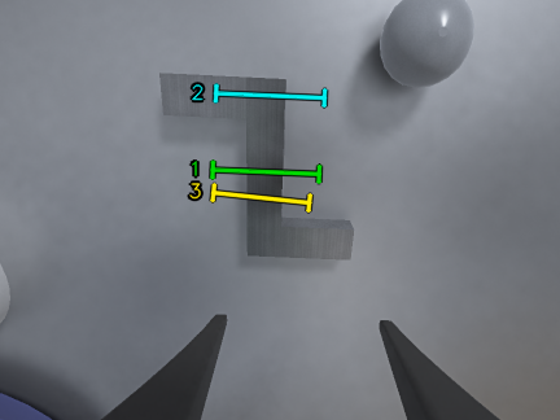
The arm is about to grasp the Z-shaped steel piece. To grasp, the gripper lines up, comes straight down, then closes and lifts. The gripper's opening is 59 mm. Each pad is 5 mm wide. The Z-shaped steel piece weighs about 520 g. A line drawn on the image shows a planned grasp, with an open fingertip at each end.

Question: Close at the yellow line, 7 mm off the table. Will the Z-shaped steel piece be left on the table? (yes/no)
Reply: no
